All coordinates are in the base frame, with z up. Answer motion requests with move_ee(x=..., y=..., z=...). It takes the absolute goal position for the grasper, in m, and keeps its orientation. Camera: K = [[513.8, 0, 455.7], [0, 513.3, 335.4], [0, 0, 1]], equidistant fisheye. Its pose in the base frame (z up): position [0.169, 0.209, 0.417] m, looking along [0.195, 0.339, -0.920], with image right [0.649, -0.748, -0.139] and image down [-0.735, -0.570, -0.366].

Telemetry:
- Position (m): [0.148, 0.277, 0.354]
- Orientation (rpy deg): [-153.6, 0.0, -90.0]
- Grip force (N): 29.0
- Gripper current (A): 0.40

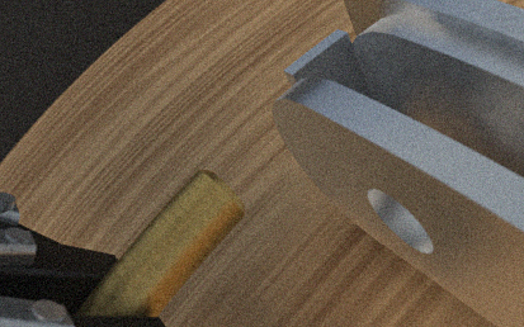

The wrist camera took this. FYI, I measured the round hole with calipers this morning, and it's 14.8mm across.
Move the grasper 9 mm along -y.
move_ee(x=0.148, y=0.268, z=0.354)
